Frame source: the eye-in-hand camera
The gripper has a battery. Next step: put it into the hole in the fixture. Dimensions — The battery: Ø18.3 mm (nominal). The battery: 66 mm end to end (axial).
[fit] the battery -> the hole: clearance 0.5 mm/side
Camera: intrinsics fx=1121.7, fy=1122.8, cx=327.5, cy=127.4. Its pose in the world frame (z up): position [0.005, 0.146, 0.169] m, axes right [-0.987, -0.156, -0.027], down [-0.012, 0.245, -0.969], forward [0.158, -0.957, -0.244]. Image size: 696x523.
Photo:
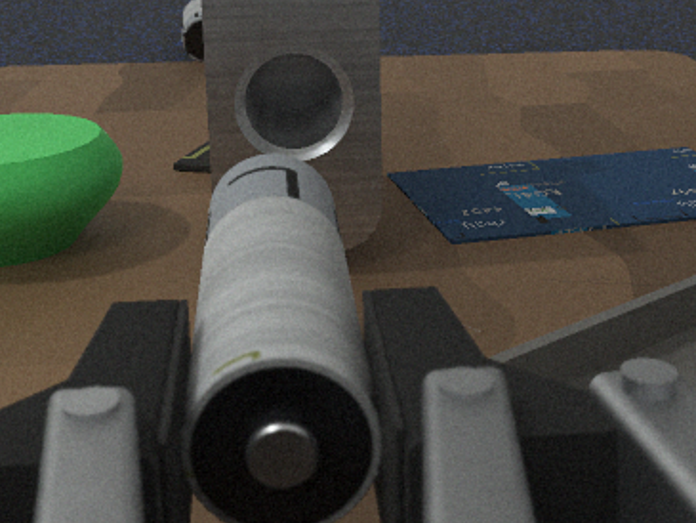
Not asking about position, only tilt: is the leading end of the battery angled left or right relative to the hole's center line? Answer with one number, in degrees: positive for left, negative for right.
0
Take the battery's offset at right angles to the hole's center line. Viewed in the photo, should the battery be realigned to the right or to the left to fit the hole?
Right
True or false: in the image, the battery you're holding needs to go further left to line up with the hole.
False
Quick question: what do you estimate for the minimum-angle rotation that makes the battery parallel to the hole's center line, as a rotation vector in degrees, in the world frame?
[1, 0, 0]
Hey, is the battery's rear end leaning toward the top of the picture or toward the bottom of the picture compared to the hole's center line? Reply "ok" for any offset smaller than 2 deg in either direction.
ok
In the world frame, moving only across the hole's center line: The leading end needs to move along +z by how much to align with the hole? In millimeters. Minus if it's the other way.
3.3
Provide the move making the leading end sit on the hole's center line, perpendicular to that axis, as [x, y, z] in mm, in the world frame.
[-5.3, -1.2, 3.3]
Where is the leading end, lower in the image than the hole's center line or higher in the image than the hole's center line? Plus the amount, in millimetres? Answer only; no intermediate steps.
Lower, 3.4 mm
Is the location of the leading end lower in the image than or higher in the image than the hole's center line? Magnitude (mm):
Lower, 3.4 mm
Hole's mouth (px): (294, 103)
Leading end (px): (272, 213)
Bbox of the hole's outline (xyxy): [244, 55, 343, 151]
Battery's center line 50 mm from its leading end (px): (278, 373)
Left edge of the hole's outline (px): (244, 104)
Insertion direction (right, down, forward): [-0.07, -0.24, 0.97]
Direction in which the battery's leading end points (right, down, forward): [-0.06, -0.25, 0.97]
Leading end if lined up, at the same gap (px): (308, 190)
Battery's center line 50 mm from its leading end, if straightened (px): (280, 367)
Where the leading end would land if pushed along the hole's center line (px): (267, 121)
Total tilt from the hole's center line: 1 deg
